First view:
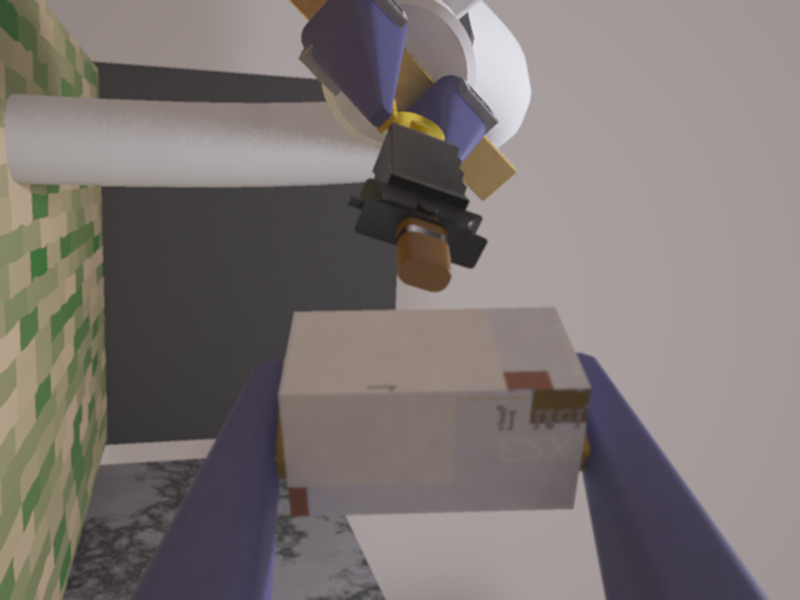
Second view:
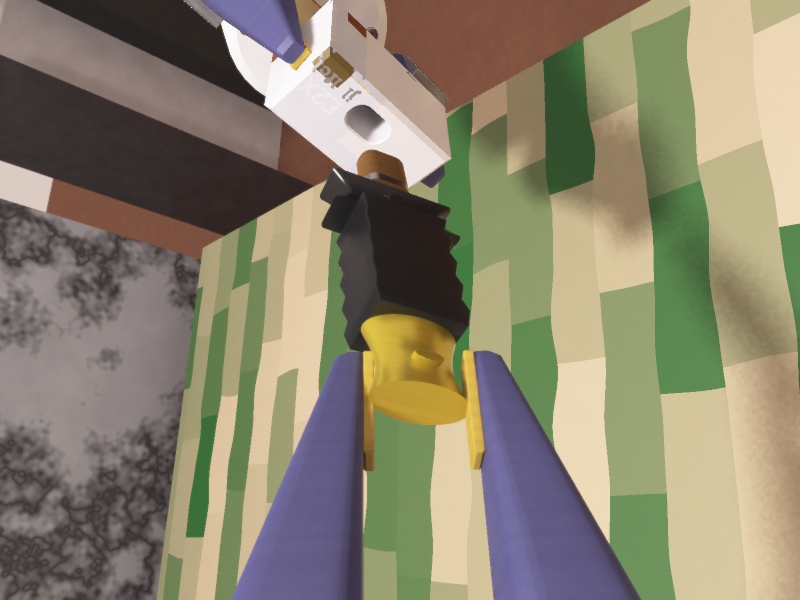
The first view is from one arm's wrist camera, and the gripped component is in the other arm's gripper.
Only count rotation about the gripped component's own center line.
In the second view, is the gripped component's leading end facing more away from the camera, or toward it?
Away
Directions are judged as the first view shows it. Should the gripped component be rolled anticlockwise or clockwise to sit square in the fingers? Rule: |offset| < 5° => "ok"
Clockwise
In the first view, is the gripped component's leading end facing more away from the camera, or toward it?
Toward
